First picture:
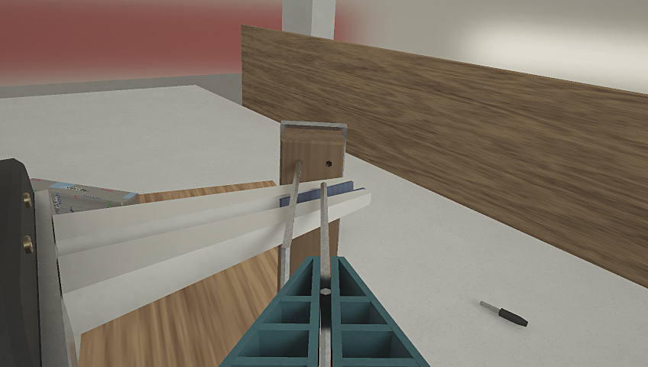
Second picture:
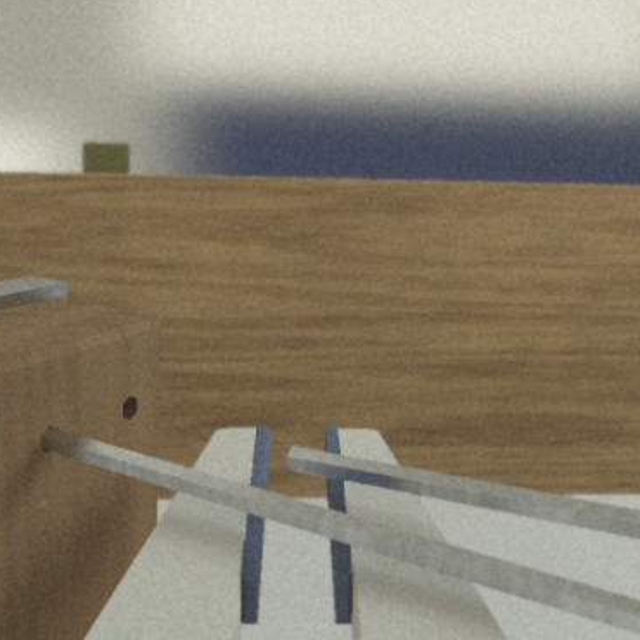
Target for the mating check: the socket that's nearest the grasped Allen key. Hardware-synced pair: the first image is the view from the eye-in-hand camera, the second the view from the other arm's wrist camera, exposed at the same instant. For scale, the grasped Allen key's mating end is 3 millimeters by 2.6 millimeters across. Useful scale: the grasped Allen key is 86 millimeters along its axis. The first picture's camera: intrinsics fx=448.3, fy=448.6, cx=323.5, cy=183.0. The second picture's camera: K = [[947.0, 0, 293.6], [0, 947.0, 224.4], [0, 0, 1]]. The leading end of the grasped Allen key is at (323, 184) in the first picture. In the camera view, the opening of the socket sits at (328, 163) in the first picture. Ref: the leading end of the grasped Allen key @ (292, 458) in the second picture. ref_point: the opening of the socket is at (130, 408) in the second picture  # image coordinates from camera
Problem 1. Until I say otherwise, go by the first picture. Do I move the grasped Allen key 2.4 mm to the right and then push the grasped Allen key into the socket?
Not yet. Tilt the grasped Allen key's rear end 4 deg away from the viewer, pivoting on its tip. Turn it 3 deg clockwise, as seen from its rear end. Then make that move, and slide it straight in.
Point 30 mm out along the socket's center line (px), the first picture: (329, 188)
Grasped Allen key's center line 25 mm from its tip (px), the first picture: (324, 206)
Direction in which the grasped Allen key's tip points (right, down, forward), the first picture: [-0.01, -0.33, 0.94]
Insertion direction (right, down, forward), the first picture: [0.00, -0.39, 0.92]
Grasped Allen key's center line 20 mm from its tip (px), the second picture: (454, 489)
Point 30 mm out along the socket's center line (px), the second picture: (325, 459)
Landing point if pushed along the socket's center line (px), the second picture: (117, 411)
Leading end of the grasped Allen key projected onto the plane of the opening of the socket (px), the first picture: (323, 163)
